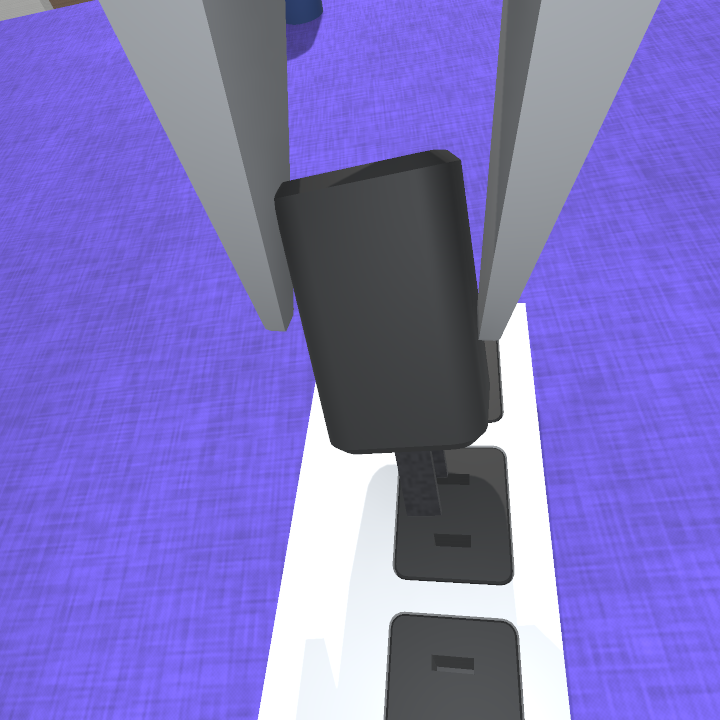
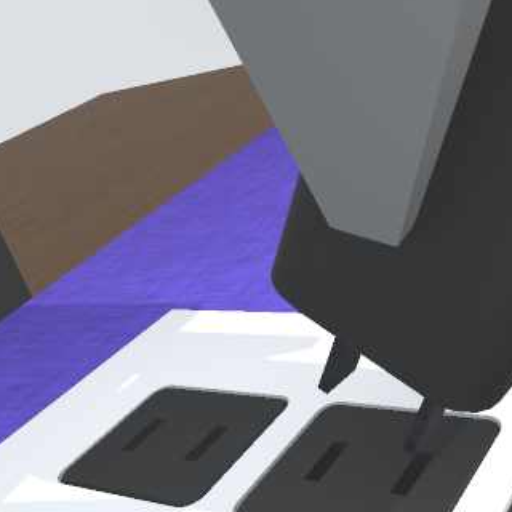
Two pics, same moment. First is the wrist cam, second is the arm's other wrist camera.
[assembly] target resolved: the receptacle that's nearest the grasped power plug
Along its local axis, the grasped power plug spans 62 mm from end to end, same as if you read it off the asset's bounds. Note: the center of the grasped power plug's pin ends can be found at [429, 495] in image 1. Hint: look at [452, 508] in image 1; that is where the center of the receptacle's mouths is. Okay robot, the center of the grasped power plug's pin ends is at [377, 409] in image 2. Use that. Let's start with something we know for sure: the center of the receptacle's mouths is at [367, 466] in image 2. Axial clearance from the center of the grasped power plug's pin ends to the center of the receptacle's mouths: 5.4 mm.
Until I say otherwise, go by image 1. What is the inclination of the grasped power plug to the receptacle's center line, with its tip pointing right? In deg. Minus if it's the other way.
2
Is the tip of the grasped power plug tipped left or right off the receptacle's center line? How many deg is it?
2° right
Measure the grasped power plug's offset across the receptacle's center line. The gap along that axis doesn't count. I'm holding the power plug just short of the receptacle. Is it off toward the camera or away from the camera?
It's off away from the camera.
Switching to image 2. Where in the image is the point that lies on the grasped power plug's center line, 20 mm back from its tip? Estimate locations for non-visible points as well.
[427, 284]
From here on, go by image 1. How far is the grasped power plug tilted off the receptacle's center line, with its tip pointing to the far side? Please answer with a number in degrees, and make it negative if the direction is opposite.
-35
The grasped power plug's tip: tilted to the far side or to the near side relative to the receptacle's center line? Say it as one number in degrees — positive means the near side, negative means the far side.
35
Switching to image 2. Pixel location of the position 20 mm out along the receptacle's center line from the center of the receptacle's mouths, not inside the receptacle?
[317, 326]
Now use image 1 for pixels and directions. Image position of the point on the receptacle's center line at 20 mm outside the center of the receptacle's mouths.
[448, 466]
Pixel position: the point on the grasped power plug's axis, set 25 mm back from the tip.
[407, 377]
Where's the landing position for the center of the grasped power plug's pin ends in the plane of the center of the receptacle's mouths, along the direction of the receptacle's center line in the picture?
[430, 505]
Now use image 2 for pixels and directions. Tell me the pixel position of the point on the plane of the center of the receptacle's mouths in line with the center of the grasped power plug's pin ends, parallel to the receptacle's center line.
[389, 444]
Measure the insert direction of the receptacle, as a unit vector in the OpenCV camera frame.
[0.27, 0.90, 0.34]
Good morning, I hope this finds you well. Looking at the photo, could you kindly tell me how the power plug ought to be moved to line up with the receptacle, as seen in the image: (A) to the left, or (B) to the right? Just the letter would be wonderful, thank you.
A
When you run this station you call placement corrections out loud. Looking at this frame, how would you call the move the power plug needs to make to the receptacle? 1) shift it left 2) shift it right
1
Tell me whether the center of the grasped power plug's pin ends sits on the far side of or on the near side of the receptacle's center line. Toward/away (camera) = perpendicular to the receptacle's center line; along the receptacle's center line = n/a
Far side
